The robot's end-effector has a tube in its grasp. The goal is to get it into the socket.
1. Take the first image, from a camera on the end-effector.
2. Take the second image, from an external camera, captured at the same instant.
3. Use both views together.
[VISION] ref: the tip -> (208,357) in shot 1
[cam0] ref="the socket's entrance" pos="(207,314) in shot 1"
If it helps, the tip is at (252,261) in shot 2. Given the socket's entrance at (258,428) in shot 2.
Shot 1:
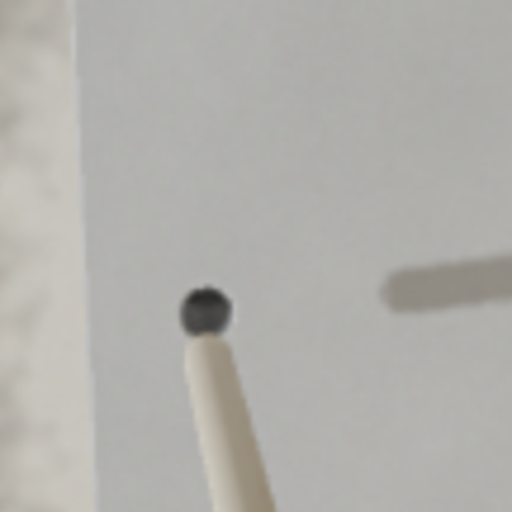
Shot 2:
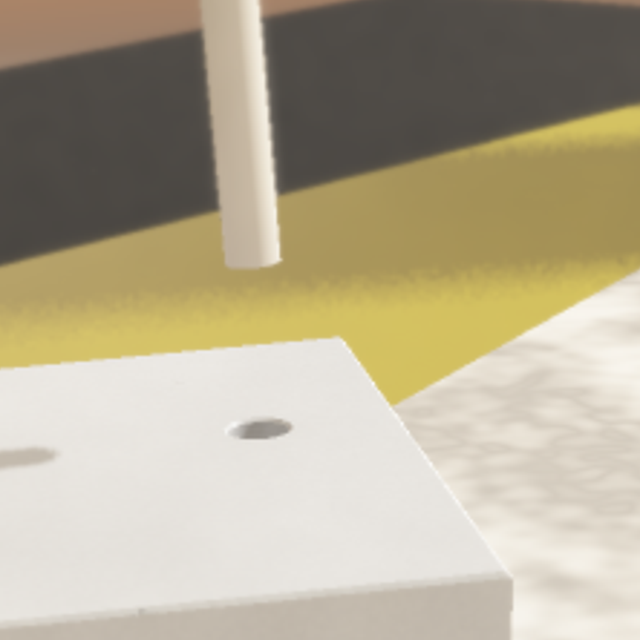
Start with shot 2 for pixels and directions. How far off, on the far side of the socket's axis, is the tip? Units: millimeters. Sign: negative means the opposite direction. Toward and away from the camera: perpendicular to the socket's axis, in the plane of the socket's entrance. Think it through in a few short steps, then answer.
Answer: Shot 2: tip at (252,261), socket at (258,428)
Shot 1: tip at (208,357), socket at (207,314)
Let g be the gap along the axis, d the offset away from shot 2's camera, and s the offset to the right in shot 2
s ≈ 0.2 mm
In shot 2 it looks 18.6 mm out along the axis: 0.95 g + 0.32 d = 18.6
In shot 1 it looks 5.5 mm out along the axis: 0.25 g + 0.95 d - 0.18 s = 5.5
Solving: g = 19.3 mm, d = 0.7 mm
So: +0.7
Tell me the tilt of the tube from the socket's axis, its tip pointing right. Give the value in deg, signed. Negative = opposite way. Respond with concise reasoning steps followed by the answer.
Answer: Tip at (252,261)
20 mm back along its center line: (236,81)
If it were straight, that would be at (245,81)
The difference has a component of 8.5 px left
At about 9.3 px/mm, that's 8.5 / 9.3 = 0.9 mm
Its tail end leans asin(0.9 / 20) = 3° that way, so its tip points right
So: +3
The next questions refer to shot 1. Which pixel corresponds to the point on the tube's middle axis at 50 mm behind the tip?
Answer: (239,488)
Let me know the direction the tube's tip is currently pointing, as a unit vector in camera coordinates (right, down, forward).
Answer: [-0.08, -0.26, 0.96]
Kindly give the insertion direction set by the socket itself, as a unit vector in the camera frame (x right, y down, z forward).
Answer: [-0.03, -0.26, 0.97]
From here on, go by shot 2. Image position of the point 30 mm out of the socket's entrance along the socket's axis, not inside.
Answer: (247,168)
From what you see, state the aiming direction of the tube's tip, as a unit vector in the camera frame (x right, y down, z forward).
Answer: [0.12, 0.91, 0.39]
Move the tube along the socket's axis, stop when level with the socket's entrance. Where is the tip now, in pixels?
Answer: (259,426)
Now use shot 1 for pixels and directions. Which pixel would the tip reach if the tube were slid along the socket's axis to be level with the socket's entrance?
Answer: (205,318)
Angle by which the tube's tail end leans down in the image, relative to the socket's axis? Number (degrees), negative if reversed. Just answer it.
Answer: 0
